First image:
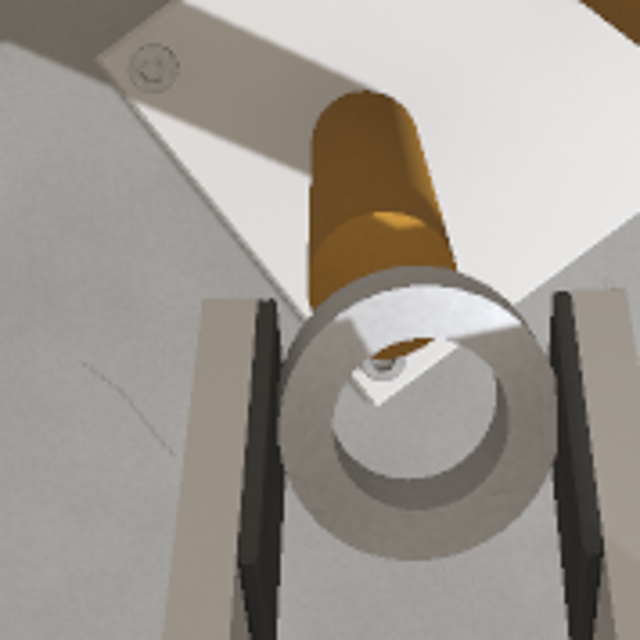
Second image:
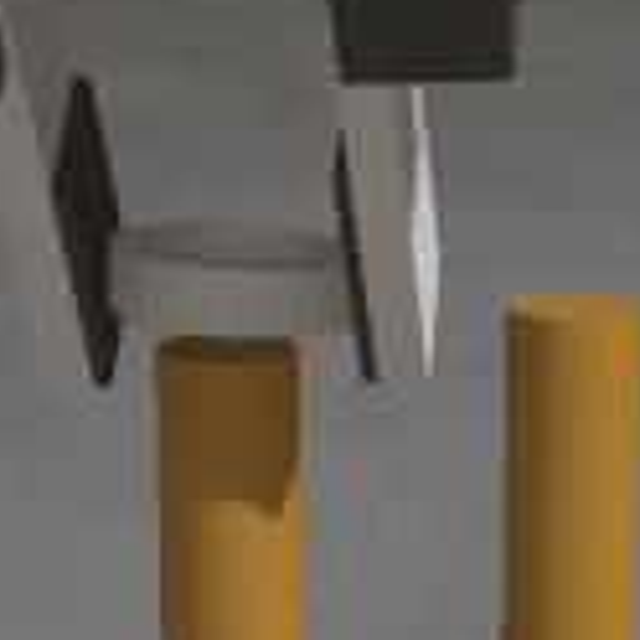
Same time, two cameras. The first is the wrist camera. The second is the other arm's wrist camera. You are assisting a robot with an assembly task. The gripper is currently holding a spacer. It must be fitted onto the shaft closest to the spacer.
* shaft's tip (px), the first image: (383, 286)
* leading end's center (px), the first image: (412, 397)
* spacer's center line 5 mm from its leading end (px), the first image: (419, 418)
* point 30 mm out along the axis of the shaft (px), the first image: (400, 422)
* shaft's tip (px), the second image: (226, 347)
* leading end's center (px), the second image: (234, 312)
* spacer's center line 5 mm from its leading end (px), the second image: (237, 259)
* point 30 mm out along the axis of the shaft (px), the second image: (222, 36)
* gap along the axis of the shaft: 5.4 mm
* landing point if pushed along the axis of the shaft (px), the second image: (235, 368)
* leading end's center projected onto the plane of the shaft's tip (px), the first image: (409, 373)
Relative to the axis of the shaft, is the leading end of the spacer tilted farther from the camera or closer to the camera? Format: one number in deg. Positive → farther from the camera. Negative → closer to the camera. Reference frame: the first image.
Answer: 1
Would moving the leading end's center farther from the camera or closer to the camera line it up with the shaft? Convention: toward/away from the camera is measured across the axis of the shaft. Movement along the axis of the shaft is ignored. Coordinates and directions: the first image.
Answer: closer
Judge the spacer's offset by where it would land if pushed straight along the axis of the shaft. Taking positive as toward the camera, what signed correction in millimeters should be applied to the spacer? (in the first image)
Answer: +8.7 mm
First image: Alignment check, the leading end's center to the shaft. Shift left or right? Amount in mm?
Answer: 1.2 mm left
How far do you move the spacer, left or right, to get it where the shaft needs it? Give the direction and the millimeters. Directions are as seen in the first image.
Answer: 1.2 mm left
